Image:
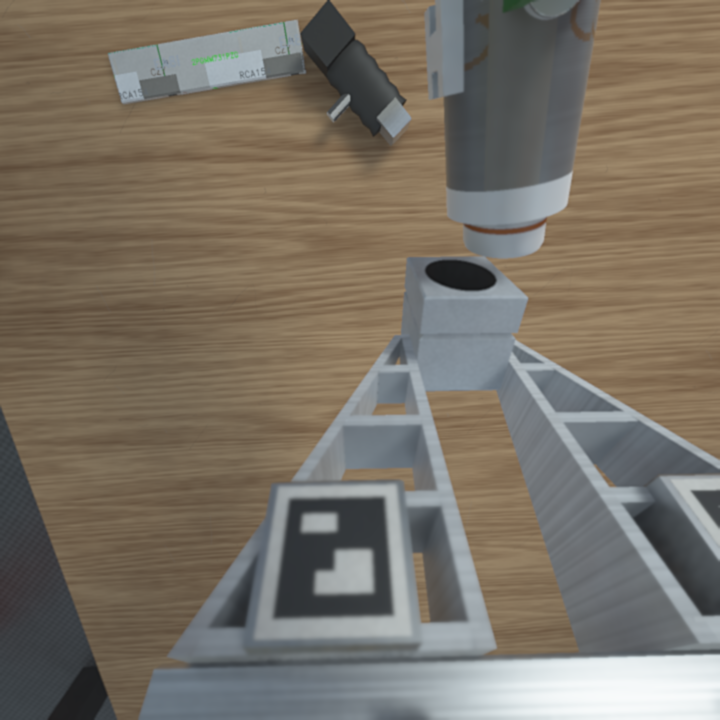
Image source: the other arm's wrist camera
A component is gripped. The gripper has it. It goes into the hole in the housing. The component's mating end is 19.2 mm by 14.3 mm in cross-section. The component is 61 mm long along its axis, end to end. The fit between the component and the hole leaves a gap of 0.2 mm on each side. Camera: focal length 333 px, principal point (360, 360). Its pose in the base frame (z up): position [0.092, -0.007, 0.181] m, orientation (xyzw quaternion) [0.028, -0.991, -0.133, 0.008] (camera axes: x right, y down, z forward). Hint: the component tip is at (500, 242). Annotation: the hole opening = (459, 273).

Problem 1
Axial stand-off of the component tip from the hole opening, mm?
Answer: 6.7 mm

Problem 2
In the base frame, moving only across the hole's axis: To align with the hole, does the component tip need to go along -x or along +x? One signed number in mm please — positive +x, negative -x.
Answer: 7.3

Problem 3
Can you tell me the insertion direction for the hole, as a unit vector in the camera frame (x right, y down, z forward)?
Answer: [0.00, 0.82, 0.57]

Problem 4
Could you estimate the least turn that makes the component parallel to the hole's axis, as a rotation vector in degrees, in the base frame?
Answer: [1, -3, -10]

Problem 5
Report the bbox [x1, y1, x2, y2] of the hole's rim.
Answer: [424, 259, 496, 291]

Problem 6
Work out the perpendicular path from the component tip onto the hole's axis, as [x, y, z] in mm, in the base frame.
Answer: [7.3, 0.4, -0.3]

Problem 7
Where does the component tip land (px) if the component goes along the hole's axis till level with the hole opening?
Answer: (493, 273)

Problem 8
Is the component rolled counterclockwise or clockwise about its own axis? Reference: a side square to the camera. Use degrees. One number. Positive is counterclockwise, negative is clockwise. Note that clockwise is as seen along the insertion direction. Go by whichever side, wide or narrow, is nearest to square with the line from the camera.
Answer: 22

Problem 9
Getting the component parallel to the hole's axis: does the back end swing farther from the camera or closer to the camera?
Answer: Farther

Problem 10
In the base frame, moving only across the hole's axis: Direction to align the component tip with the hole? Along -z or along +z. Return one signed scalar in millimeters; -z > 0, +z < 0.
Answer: 0.3

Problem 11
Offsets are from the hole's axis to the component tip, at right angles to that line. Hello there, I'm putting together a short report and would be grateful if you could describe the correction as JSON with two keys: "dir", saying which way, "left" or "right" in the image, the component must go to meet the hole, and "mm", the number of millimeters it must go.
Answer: {"dir": "left", "mm": 6.9}

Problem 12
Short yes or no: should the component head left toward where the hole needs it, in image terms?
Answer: Yes

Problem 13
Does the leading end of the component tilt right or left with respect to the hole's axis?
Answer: Right

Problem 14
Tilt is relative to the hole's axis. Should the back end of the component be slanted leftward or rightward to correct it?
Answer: It should be slanted rightward.

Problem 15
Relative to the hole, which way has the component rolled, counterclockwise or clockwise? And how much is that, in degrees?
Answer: 1° counterclockwise
